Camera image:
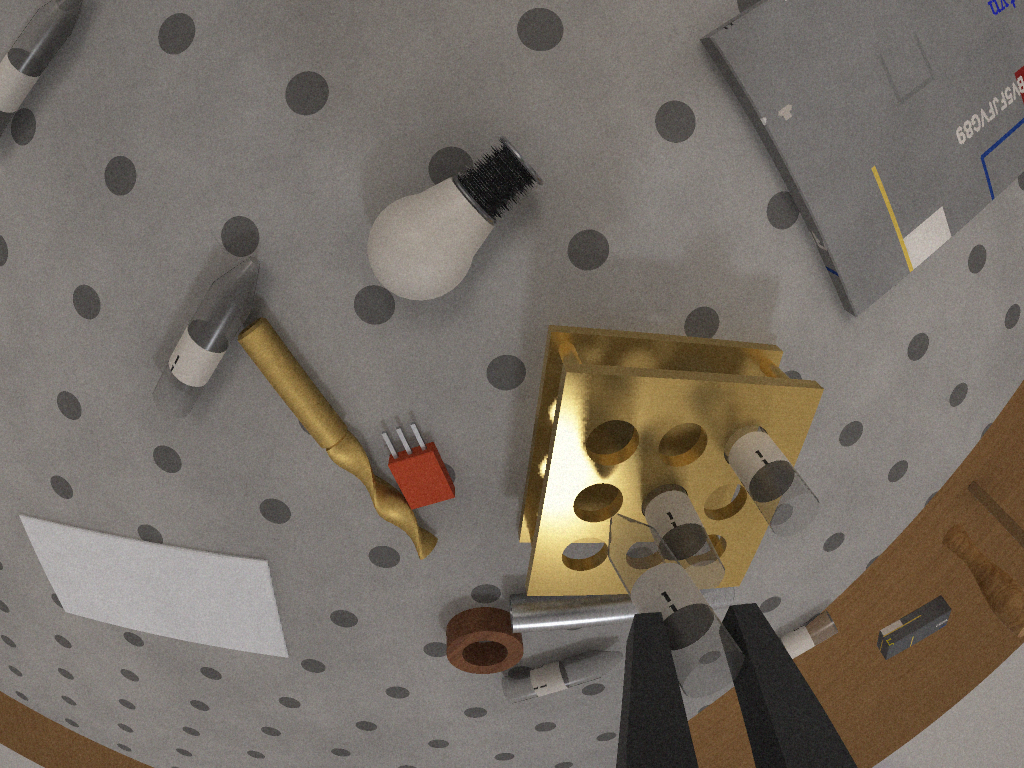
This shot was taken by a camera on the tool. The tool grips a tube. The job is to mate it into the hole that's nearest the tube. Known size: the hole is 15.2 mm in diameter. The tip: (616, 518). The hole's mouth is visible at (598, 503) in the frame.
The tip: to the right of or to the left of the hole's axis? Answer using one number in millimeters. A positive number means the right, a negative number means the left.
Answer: 3.5

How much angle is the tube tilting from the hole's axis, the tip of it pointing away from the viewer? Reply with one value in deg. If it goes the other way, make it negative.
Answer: 3

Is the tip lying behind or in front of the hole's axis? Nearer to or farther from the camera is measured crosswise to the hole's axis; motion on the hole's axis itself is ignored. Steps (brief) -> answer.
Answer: Tip at (616, 518), hole at (598, 503)
Gap along the axis ≈ 10.8 mm
Pushed straight in, it lands at (607, 495)
Its miss has a component of 4.8 px toward the viewer
Scale that way ≈ 2.49 px/mm
Offset = 4.8 / 2.49 = 1.9 mm
Answer: in front

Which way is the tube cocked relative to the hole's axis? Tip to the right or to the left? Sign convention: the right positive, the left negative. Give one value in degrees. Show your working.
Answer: Tip at (616, 518)
50 mm back along its center line: (695, 645)
If it were straight, that would be at (665, 665)
The difference has a component of 34.7 px to the right
At about 4.62 px/mm, that's 34.7 / 4.62 = 7.5 mm
Its tail end leans asin(7.5 / 50) = 9° that way, so its tip points to the left
Answer: -9

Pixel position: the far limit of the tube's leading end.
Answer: (617, 523)

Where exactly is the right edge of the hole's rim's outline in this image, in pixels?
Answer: (622, 495)

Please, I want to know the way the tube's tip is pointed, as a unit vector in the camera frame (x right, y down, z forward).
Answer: [-0.21, -0.37, 0.91]

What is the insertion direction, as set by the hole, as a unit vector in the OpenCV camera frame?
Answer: [-0.09, -0.47, 0.88]

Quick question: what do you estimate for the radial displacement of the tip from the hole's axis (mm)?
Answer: 3.9 mm
